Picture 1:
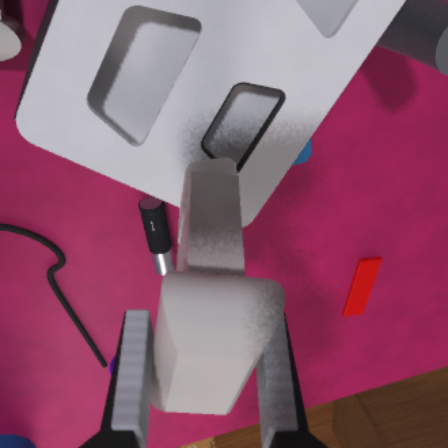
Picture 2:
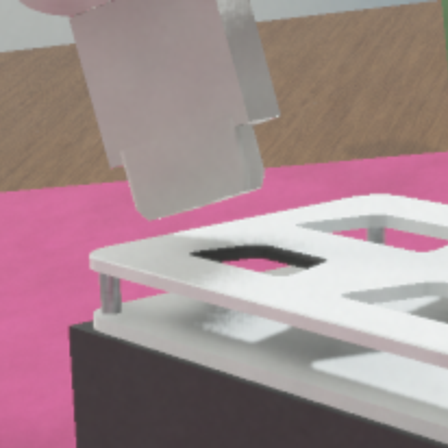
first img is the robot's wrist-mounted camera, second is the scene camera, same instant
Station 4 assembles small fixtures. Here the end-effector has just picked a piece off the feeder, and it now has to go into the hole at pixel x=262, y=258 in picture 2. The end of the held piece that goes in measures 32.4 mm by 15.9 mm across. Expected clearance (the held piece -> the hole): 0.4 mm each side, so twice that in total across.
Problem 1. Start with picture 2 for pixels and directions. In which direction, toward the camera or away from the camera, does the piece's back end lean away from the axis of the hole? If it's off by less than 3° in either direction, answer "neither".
away

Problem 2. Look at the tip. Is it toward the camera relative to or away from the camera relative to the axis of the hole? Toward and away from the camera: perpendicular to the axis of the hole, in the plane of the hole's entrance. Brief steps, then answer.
Picture 2: tip at (210,202), hole at (262,258)
Picture 1: tip at (205,186), hole at (239,126)
Let g be the gap along the axis, d the offset away from picture 2's camera, and s the offset to the right in picture 2
s ≈ -11.4 mm
In picture 2 it looks 13.3 mm out along the axis: 0.98 g + 0.22 d = 13.3
In picture 1 it looks -19.6 mm across the axis (right is positive): -1.0 d + 0.06 s = -19.6
Solving: g = 9.3 mm, d = 18.9 mm
=> away

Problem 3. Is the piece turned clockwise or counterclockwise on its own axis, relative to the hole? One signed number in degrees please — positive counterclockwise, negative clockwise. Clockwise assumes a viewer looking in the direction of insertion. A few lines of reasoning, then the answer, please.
Across its tip, its midline runs from (163,217) to (260,187)
Matched to the hole, that would run from (178,213) to (245,191)
So it's rolled about 22° counterclockwise
=> 22

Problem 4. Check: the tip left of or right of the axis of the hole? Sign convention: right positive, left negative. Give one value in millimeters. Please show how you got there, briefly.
Tip at (210,202), hole at (262,258)
Gap along the axis ≈ 9.4 mm
Pushed straight in, it lands at (212,242)
Its miss has a component of 49.8 px left
Scale that way ≈ 4.36 px/mm
Offset = 49.8 / 4.36 = 11.4 mm
=> -11.4

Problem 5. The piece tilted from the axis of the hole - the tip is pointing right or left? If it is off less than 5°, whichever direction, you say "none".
right

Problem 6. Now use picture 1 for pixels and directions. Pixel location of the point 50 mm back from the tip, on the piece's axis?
(204,313)

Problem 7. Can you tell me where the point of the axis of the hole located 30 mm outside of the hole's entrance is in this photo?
(256,162)

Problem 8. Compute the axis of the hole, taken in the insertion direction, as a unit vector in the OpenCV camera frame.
[-0.10, -0.52, 0.85]

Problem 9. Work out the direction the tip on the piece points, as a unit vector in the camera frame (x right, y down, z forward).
[0.01, -0.75, 0.66]

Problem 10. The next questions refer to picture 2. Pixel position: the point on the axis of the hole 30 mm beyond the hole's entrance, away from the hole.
(258,123)

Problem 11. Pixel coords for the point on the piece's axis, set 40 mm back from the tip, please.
(164,33)

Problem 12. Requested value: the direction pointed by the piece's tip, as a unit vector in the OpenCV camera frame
[0.27, 0.96, 0.11]

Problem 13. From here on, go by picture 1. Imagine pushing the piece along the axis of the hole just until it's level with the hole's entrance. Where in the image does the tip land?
(202,174)

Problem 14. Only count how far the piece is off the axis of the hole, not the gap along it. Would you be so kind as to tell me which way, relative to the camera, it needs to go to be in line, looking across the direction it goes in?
Toward the camera

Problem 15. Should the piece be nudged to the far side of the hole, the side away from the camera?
No
